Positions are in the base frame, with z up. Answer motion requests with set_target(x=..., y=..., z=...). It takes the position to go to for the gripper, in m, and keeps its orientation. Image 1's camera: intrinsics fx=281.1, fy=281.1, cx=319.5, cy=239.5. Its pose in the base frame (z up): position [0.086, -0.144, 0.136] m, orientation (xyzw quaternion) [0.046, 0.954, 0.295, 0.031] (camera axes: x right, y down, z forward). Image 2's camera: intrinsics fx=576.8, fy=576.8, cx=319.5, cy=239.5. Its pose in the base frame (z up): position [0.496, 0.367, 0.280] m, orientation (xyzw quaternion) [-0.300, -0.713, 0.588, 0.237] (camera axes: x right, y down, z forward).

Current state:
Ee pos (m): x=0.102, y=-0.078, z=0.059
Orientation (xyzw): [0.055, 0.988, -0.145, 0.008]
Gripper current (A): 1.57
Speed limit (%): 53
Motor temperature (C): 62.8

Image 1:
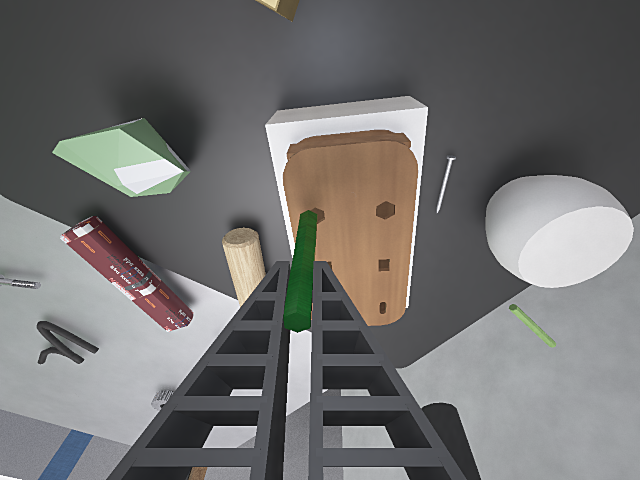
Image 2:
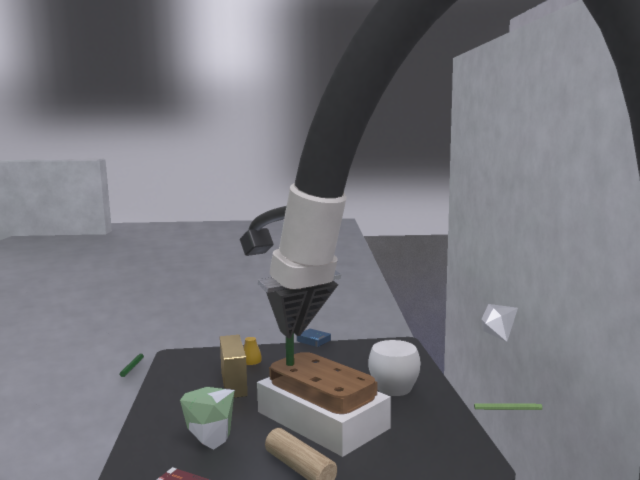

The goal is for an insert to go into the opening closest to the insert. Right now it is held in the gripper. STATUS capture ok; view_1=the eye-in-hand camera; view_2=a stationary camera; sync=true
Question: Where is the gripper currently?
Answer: x=0.102, y=-0.078, z=0.059

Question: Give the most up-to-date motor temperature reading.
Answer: 62.8 C

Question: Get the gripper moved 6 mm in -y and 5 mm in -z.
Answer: set_target(x=0.102, y=-0.084, z=0.054)
